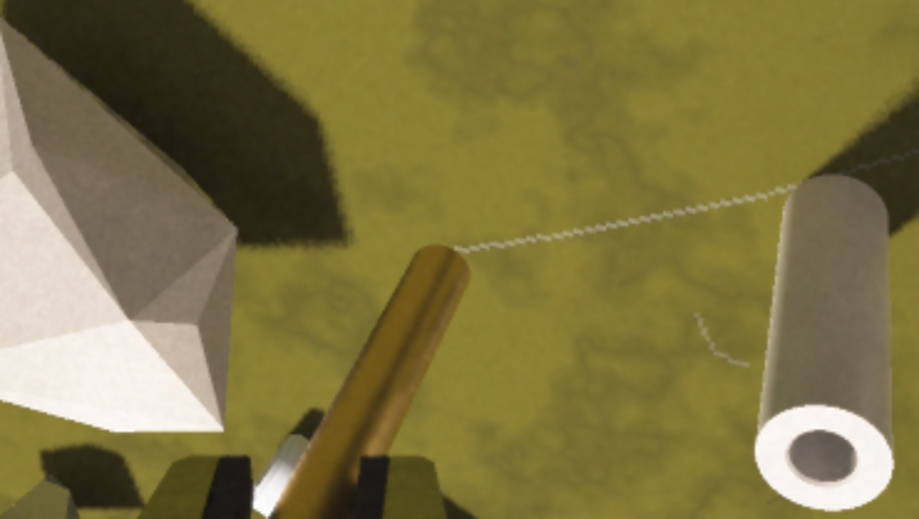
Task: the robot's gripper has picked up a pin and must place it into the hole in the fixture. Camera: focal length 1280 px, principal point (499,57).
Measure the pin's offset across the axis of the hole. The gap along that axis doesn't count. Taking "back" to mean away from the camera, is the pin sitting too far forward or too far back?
too far forward

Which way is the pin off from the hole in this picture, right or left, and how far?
Left, 40.0 mm

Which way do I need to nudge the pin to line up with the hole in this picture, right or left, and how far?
Right, 40.0 mm

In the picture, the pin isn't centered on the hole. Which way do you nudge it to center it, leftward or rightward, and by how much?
Rightward, 40.0 mm
